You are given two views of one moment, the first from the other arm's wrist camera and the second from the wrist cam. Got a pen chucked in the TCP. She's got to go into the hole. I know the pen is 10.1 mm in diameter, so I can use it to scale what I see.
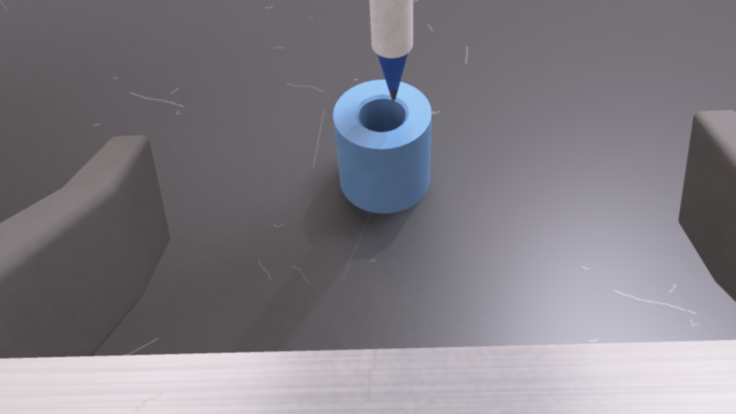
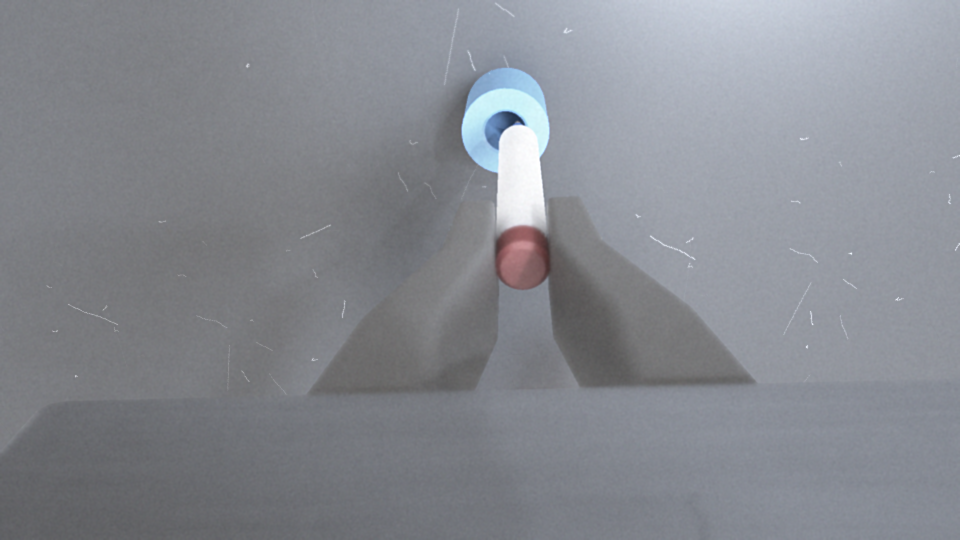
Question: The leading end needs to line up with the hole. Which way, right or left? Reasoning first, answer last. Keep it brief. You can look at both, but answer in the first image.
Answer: Leading end at (393, 99), hole at (382, 113)
Gap along the axis ≈ 1.4 mm
Pushed straight in, it lands at (393, 103)
Its miss has a component of 11.9 px right
Scale that way ≈ 3.8 px/mm
Offset = 11.9 / 3.8 = 3.1 mm
=> left
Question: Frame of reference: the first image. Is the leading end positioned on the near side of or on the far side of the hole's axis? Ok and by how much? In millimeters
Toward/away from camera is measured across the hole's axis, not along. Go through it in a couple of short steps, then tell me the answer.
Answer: The first image: leading end at (393, 99), hole at (382, 113)
The second image: leading end at (517, 123), hole at (505, 132)
Let g be the gap along the axis, d the offset away from the first image's camera, and s the offset to the right in the first image
s ≈ 3.1 mm
In the first image it looks 3.5 mm out along the axis: 0.72 g + 0.7 d - 0.01 s = 3.5
In the second image it looks -2.6 mm out along the axis: 0.31 g - 0.95 d + 0.11 s = -2.6
Solving: g = 1.4 mm, d = 3.6 mm
=> far side, 3.6 mm
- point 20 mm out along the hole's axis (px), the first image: (379, 53)
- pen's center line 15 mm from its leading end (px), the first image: (392, 54)
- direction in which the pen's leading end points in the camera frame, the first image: [0.04, 0.63, 0.78]
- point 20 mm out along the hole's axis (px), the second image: (505, 155)
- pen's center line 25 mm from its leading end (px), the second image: (518, 152)
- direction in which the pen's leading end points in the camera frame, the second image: [0.04, -0.49, 0.87]
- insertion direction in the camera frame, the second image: [0.04, -0.49, 0.87]
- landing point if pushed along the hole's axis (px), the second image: (517, 121)
